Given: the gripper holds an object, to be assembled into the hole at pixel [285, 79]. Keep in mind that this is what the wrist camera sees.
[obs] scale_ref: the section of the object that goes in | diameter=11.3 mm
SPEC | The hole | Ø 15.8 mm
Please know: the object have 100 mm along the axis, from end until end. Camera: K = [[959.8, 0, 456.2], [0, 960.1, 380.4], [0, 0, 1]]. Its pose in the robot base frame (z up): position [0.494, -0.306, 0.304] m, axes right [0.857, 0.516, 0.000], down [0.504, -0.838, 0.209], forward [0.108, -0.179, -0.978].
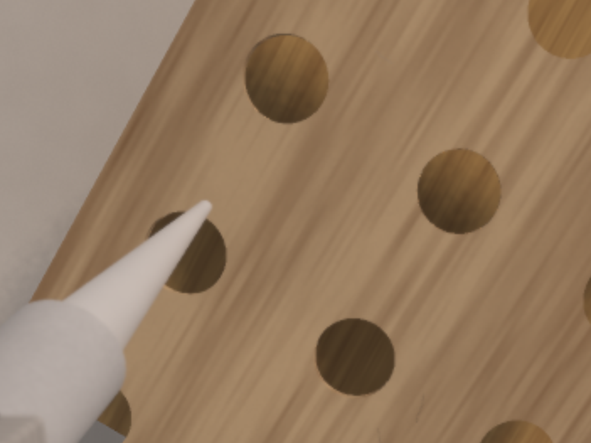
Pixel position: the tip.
[205, 206]

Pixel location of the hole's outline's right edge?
[328, 79]

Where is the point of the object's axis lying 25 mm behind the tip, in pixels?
[150, 264]

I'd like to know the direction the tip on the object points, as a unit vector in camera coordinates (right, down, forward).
[0.12, -0.52, 0.85]

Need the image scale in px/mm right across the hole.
5.5

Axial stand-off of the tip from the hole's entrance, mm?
Can't tell exactly from nearly end-on: roughly 0 to 18 mm. A side view would help.

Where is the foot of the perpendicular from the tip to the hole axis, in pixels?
[275, 73]

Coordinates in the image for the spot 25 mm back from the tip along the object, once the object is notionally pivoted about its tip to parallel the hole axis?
[163, 211]

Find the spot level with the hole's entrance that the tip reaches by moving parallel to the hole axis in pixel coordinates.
[218, 204]

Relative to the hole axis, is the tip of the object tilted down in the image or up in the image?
up

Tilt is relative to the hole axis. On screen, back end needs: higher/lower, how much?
Higher, 19.2°

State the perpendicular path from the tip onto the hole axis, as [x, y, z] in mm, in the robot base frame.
[-0.2, 26.1, 0.0]

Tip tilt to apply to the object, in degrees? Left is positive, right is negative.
+6.8°

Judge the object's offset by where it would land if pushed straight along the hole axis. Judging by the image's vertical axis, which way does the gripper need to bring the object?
Up

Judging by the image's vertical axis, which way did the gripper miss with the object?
Down

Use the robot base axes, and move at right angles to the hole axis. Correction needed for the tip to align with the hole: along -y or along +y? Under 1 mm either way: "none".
+y

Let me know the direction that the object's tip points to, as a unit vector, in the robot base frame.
[-0.07, 0.34, -0.94]
